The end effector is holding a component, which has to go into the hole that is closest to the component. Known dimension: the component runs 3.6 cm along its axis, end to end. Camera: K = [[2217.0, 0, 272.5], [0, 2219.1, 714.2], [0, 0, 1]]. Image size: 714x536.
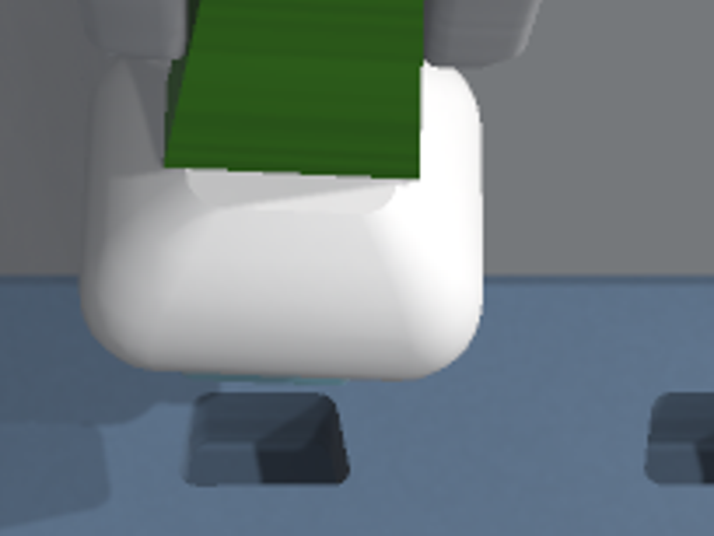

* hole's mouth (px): (263, 439)
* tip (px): (265, 341)
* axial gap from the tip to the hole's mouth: 9.4 mm
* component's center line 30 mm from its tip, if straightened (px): (281, 5)
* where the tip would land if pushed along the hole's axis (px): (262, 416)

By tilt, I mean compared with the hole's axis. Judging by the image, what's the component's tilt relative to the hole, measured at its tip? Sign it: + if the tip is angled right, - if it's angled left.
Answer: -2°

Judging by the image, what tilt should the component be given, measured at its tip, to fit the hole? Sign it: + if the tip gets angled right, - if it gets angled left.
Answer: 2°

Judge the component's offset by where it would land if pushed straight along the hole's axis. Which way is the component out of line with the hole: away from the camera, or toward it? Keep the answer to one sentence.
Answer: It is out of line away from the camera.

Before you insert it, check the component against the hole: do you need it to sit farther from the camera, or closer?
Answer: Closer

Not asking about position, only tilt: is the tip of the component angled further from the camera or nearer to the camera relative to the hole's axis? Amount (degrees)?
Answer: 0°
